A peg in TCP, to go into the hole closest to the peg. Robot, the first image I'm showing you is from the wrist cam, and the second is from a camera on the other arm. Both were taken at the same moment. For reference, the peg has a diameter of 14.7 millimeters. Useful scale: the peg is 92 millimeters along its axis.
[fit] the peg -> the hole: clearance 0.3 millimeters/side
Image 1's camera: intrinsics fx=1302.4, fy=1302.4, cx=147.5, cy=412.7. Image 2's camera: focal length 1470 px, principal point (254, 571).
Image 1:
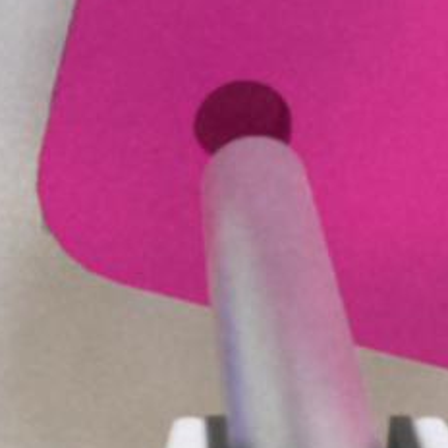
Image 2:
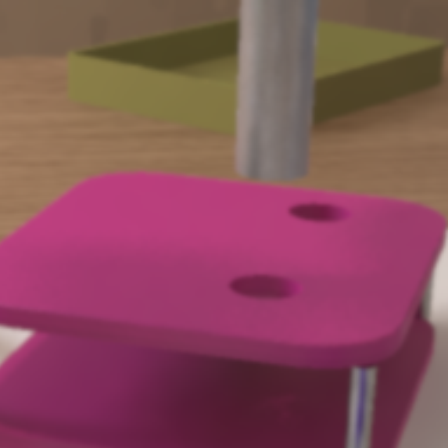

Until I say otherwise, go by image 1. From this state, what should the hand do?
It's lined up and straight, so slide it straight in.
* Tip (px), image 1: (254, 188)
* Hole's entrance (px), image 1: (242, 128)
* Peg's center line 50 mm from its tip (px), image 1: (285, 364)
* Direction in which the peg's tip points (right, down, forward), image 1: [0.00, -0.52, 0.86]
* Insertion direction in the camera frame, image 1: [0.00, -0.52, 0.85]
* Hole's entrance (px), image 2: (265, 286)
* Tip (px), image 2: (271, 170)
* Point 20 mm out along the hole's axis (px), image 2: (270, 191)
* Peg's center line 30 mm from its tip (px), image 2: (279, 13)
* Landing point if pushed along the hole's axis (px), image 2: (266, 286)
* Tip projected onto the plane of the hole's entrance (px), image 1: (243, 129)
